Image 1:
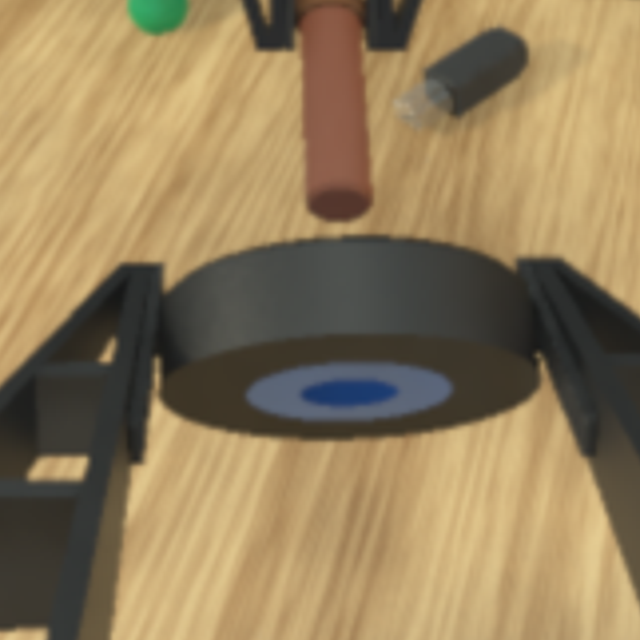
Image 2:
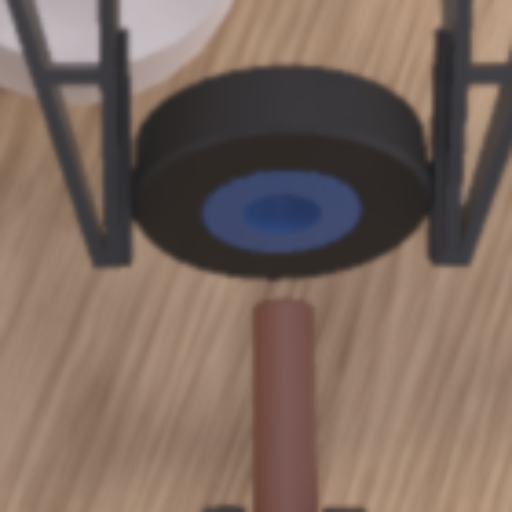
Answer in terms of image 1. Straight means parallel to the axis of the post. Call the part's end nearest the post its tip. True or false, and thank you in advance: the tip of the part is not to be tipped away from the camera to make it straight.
False

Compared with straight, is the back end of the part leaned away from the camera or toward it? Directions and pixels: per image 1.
Away from the camera
